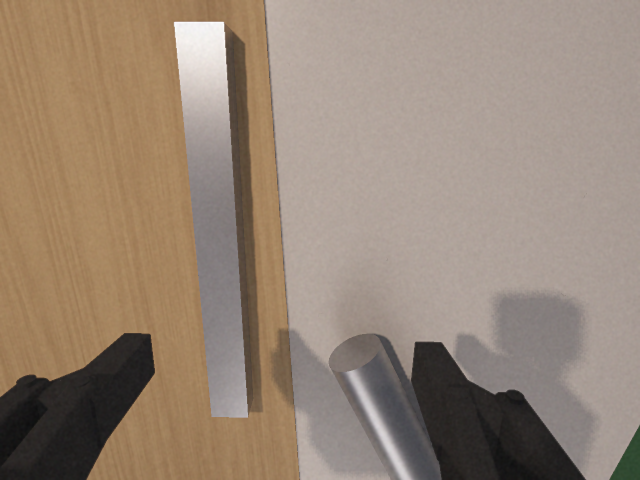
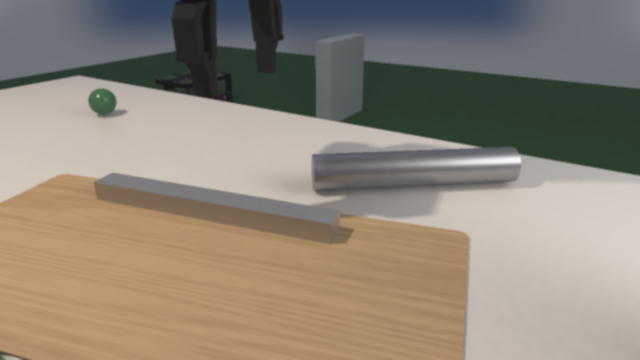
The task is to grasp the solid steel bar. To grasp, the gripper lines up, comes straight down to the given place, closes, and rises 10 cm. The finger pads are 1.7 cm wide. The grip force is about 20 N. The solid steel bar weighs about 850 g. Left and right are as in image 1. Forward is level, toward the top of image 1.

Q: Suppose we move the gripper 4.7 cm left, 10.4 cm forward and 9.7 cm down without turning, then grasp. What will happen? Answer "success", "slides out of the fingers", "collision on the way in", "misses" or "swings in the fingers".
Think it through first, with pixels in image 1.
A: Open fingertips: (122, 77) and (299, 81)
Their height above the table: 1.2 cm
Way in: clear.
The fingers overlap it by 0.6 cm from their tips.
Width at the pads: 2.4 cm
Once gripped, the pads press on it head-on.
Weight: about 850 g
Center of mass: (220, 244), 9.3 cm horizontally from the middle of where it's gripped
That's more twist than the pads can resist.
Answer: swings in the fingers

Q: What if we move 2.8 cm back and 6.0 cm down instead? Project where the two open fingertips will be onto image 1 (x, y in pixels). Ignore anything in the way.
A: (208, 335) and (385, 341)

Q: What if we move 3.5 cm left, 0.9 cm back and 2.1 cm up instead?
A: (19, 413) and (314, 423)

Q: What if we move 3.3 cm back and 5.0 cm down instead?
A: (204, 354) and (387, 360)
